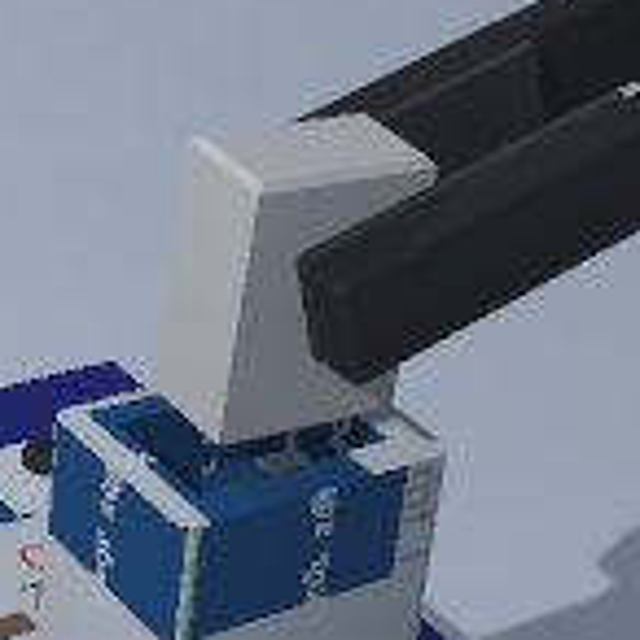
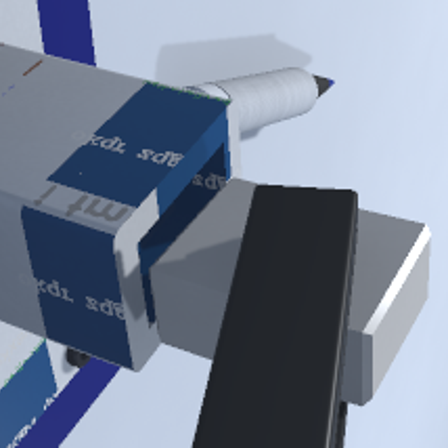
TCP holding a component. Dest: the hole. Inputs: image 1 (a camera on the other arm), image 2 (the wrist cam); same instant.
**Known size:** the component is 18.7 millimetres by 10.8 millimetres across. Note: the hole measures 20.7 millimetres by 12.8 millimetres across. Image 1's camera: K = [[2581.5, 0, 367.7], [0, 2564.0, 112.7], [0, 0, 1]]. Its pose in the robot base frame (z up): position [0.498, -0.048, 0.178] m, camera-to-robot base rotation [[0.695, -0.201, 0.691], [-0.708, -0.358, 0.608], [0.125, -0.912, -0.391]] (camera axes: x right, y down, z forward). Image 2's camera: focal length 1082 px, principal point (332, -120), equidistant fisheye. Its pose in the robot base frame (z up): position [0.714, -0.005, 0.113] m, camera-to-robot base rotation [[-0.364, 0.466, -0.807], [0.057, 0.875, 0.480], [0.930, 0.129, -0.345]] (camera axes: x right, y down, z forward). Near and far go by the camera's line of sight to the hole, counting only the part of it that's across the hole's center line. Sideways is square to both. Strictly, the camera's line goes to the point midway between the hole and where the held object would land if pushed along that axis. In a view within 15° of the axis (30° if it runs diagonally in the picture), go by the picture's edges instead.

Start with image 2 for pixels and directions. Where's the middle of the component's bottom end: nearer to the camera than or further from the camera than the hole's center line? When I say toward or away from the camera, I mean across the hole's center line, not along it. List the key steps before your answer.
Image 2: leading end at (192, 256), hole at (187, 233)
Image 1: leading end at (271, 403), hole at (253, 432)
Let g be the gap along the axis, d the offset away from image 2's camera, and s the offset downward in image 2
s ≈ 2.4 mm
In image 2 it looks 1.2 mm out along the axis: 0.91 g + 0.41 d = 1.2
In image 1 it looks 1.2 mm across the axis (right is positive): -0.99 d + 0.1 s = 1.2
Solving: g = 1.8 mm, d = -1.0 mm
So: Nearer

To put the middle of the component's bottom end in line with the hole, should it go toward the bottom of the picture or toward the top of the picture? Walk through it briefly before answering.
Leading end at (192, 256), hole at (187, 233)
Gap along the axis ≈ 1.8 mm
Pushed straight in, it lands at (178, 252)
Its miss has a component of 20.5 px toward the bottom of the picture
Scale that way ≈ 8.57 px/mm
Offset = 20.5 / 8.57 = 2.4 mm
So: Up

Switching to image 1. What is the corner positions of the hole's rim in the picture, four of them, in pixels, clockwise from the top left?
(115, 424), (304, 374), (389, 439), (197, 495)

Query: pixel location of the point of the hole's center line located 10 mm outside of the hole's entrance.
(265, 332)

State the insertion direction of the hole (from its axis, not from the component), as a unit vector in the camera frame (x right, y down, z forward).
[-0.13, 0.91, 0.39]

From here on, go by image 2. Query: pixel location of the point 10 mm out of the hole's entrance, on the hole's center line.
(265, 255)

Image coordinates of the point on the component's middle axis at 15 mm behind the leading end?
(312, 291)

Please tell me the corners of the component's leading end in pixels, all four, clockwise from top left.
(224, 184), (229, 245), (157, 331), (148, 268)

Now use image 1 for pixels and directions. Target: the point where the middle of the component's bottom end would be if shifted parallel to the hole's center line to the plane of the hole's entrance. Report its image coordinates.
(268, 420)
